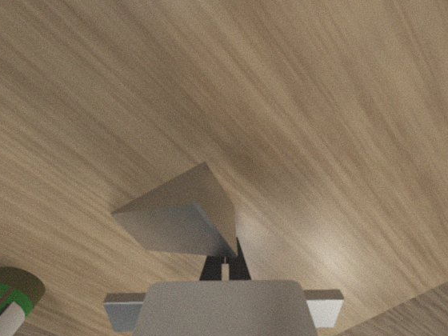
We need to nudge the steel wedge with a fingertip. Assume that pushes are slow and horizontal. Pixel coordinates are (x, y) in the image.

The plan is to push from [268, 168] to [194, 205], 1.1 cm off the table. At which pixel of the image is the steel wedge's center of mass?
[182, 215]

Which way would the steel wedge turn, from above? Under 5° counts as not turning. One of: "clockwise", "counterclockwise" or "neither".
neither
